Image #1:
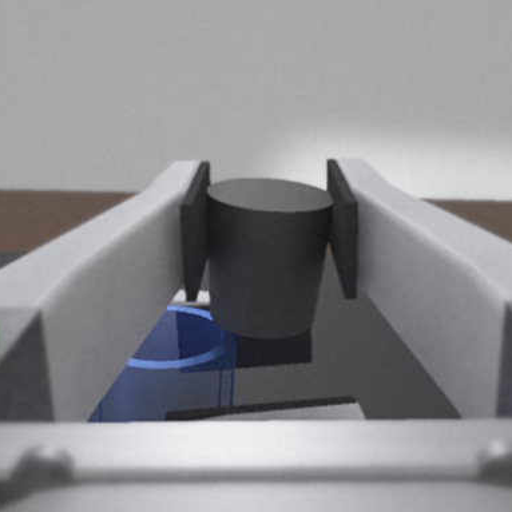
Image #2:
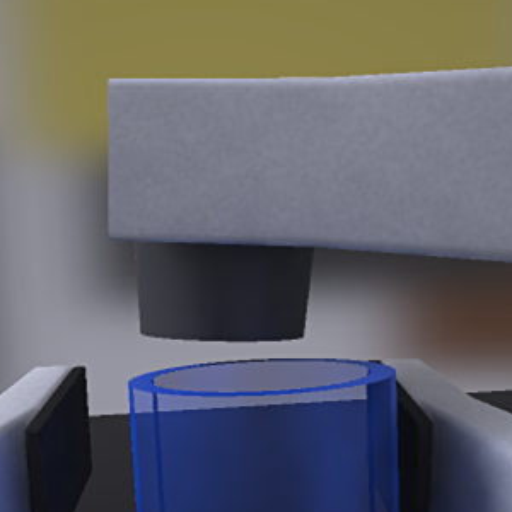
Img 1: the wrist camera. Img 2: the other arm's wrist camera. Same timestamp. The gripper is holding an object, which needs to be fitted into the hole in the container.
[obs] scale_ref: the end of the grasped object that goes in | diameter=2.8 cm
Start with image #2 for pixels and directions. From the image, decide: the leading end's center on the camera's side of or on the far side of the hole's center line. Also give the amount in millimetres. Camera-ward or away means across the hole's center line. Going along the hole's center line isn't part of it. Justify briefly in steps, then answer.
Image #2: leading end at (222, 334), hole at (260, 374)
Image #1: leading end at (261, 312), hole at (162, 333)
Let g be the gap along the axis, d the offset away from image #2's camera, and s the offset to the right in image #2
s ≈ -5.2 mm
In image #2 it looks 6.5 mm out along the axis: 0.99 g + 0.13 d = 6.5
In image #1 it looks 23.8 mm across the axis (right is positive): 1.0 d - 0.06 s = 23.8
Solving: g = 3.5 mm, d = 23.5 mm
So: 23.5 mm to the far side
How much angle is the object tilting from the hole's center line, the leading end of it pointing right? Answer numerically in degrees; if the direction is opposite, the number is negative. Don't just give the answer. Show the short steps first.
Leading end at (222, 334)
10 mm back along its center line: (223, 270)
If it were straight, that would be at (218, 270)
The difference has a component of 4.7 px right
At about 6.44 px/mm, that's 4.7 / 6.44 = 0.7 mm
Its top leans asin(0.7 / 10) = 4° that way, so its leading end points left
So: -4
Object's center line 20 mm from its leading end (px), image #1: (267, 235)
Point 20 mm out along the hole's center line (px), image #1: (165, 250)
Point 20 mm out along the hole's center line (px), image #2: (253, 217)
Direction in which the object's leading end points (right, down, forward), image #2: [-0.02, 0.99, 0.15]
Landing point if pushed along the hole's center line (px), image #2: (223, 356)
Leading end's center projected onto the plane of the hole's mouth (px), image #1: (261, 326)
